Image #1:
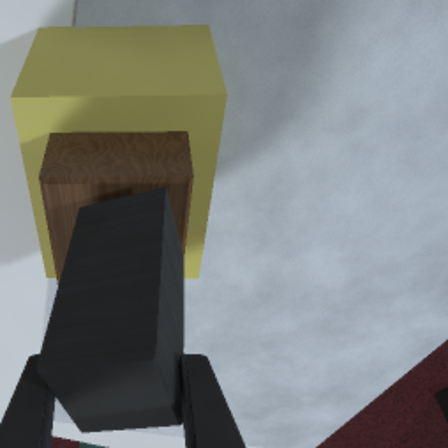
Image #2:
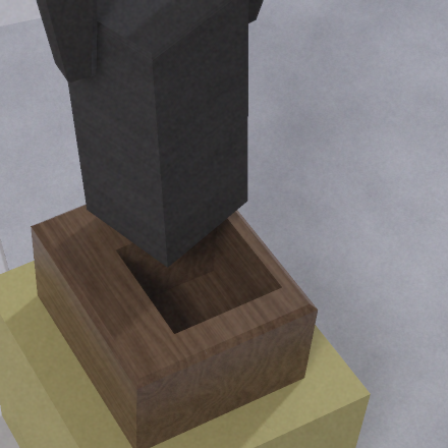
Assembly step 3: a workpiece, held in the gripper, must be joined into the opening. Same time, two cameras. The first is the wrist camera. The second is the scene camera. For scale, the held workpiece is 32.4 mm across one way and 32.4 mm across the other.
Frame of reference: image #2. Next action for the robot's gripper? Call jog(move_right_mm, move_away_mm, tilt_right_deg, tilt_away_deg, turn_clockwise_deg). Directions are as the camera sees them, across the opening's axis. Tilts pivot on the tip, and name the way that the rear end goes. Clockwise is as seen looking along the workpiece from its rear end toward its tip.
jog(9.5, -17.2, 4, 1, 17)
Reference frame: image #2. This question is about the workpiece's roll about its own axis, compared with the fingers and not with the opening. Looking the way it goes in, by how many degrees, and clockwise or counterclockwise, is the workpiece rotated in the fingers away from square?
It's rotated 18° counterclockwise away from square.
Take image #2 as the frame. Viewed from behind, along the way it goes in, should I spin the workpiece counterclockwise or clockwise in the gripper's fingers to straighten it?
clockwise
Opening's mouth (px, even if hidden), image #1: (132,262)
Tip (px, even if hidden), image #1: (134,233)
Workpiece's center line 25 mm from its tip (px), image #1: (128,276)
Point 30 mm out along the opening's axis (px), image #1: (130,314)
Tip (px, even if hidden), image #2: (166,207)
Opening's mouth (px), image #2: (197,268)
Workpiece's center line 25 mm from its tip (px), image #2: (162,146)
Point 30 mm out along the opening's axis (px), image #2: (202,195)
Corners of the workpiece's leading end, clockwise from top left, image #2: (92,211), (165,153), (242,203), (167,265)
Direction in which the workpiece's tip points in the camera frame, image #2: [0.15, 0.60, 0.78]
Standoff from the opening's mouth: 5.9 mm
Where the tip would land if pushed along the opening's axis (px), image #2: (166,221)
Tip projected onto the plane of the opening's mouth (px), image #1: (134,223)
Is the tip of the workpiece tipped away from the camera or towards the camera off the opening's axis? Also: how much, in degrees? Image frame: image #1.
1° away
